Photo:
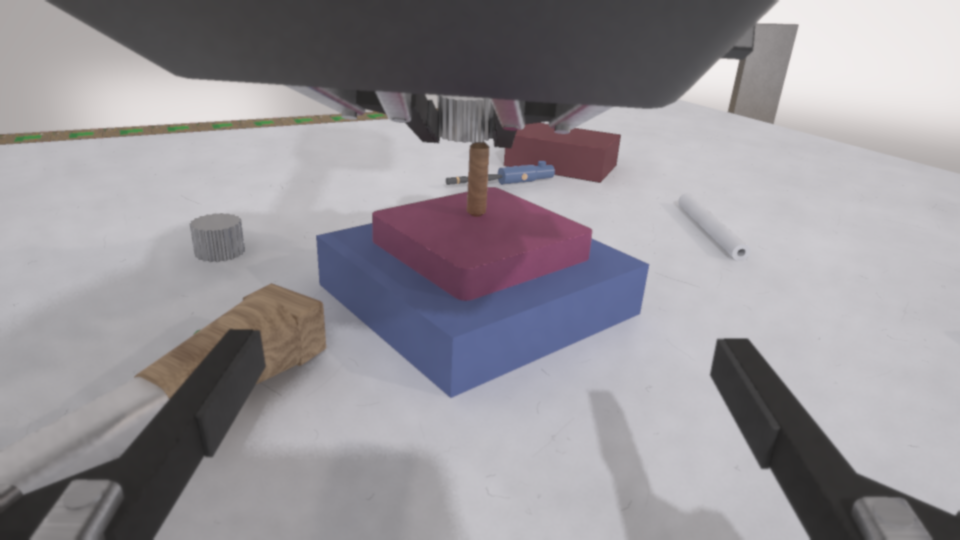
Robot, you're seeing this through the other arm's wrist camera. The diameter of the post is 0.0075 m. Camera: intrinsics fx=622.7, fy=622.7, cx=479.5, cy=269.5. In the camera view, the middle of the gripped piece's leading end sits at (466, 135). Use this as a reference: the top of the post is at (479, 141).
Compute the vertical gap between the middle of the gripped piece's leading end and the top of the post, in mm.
2

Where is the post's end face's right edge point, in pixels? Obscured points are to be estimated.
(485, 142)

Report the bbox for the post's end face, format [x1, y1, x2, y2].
[474, 140, 485, 143]

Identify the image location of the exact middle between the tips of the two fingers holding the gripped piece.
(467, 133)

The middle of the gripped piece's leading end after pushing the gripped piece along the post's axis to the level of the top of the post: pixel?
(466, 141)

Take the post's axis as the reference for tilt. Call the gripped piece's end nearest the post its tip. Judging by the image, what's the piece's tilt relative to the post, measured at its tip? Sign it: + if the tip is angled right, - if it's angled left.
2°

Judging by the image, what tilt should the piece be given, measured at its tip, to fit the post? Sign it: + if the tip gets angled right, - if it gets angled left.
-2°

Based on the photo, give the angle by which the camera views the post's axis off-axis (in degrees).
76

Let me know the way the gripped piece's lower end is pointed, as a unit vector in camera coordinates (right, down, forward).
[-0.02, 0.89, 0.46]
